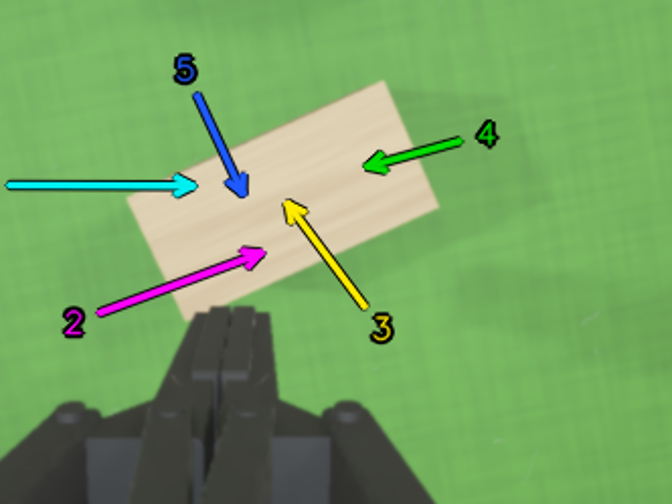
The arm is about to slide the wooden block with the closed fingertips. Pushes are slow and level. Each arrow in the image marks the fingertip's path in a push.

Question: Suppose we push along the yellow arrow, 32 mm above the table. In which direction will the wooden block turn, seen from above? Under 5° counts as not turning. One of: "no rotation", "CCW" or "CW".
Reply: no rotation
